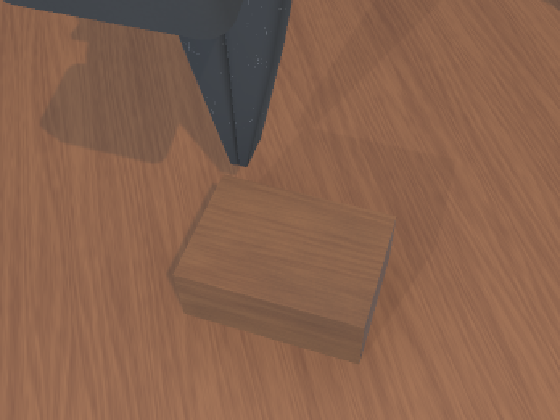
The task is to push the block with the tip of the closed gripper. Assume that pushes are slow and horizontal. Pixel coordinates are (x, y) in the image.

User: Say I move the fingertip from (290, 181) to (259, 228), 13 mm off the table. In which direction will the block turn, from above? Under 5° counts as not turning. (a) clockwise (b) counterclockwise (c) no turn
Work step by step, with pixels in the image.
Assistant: In the image, it goes mostly down.
The center of mass is at (288, 265).
The push's line passes left of the center of mass.
Pushing down, left of the center of mass, turns it counterclockwise.
Answer: b
